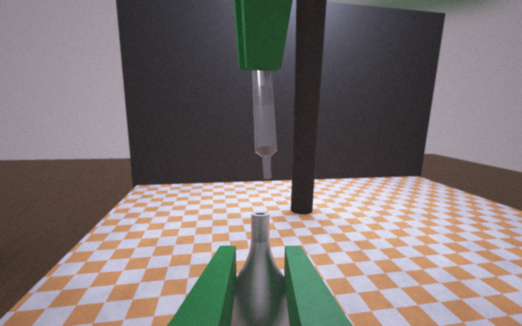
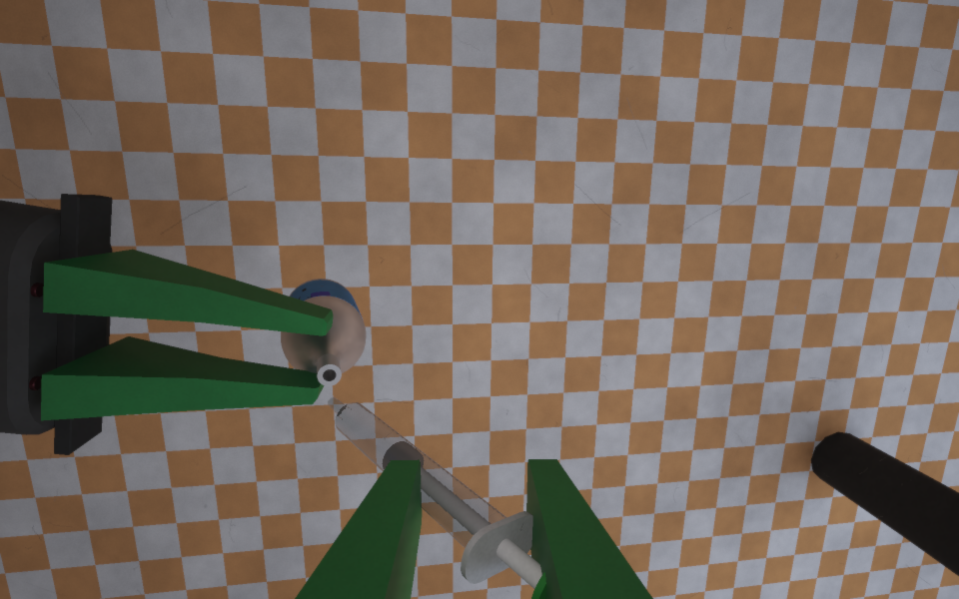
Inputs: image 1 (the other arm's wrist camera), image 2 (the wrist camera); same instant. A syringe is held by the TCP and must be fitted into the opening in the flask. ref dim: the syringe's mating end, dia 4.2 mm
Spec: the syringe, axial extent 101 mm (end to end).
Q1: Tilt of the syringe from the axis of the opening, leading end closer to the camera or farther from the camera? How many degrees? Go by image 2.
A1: closer, 3°
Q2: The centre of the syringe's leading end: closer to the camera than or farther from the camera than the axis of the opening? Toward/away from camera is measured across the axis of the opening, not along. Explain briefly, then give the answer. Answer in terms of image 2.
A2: Image 2: leading end at (332, 402), opening at (329, 375)
Image 1: leading end at (267, 178), opening at (260, 213)
Let g be the gap along the axis, d the offset away from image 2's camera, and s the offset to the right in image 2
s ≈ -0.2 mm
In image 2 it looks 9.3 mm out along the axis: 0.37 g + 0.93 d = 9.3
In image 1 it looks 16.3 mm out along the axis: 0.98 g + 0.05 d + 0.2 s = 16.3
Solving: g = 16.5 mm, d = 3.4 mm
Answer: farther
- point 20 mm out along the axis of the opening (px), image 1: (260, 170)
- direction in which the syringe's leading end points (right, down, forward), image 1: [0.04, 0.93, -0.35]
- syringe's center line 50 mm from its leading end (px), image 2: (411, 469)
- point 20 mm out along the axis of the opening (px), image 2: (332, 397)
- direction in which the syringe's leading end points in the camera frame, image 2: [-0.66, -0.21, 0.73]
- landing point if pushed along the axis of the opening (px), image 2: (329, 383)
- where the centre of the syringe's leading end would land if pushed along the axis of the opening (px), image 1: (267, 213)
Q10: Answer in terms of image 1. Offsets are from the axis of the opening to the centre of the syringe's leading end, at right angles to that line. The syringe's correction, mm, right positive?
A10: -3.3 mm
